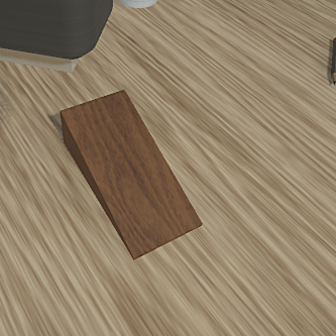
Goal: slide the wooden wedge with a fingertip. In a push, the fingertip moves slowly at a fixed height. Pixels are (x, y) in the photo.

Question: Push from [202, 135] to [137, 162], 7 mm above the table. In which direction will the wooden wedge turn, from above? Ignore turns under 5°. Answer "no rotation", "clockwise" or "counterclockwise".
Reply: clockwise
